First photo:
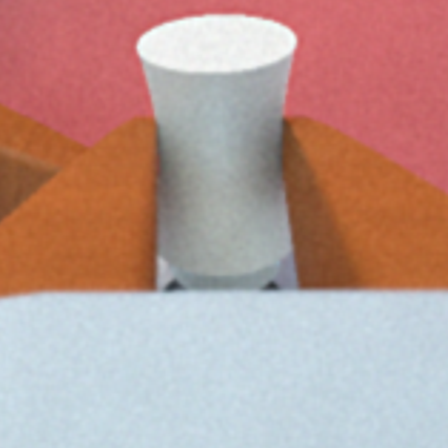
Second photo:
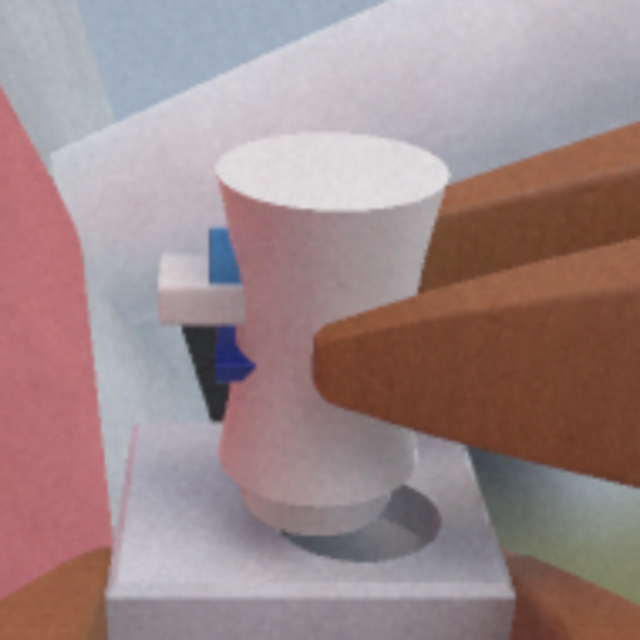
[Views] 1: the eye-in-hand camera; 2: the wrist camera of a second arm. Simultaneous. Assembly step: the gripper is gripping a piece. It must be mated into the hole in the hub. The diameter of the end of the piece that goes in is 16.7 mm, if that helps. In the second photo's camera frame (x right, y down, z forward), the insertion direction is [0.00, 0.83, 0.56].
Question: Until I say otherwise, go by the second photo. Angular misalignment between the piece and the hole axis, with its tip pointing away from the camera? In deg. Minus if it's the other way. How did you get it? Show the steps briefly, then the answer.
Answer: Tip at x=314, y=495
30 mm back along its center line: x=328, y=237
If it were straight, that would be at x=325, y=231
The difference has a component of 5.2 px nearer to the camera
At about 3.34 px/mm, that's 5.2 / 3.34 = 1.6 mm
Its tail end leans asin(1.6 / 30) = 3° that way, so its tip points further from the camera
Answer: +3
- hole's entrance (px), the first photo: x=223, y=301
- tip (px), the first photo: x=224, y=267
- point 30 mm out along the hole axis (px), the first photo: x=227, y=119
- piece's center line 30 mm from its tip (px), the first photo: x=218, y=86
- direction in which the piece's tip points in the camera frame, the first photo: [0.05, 0.90, 0.43]
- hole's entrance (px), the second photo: x=356, y=516
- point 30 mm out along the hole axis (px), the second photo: x=373, y=259
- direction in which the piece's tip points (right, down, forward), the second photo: [-0.01, 0.80, 0.60]
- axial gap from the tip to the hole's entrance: 2.8 mm
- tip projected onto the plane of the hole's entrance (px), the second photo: x=313, y=516
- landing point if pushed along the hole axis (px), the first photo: x=224, y=283
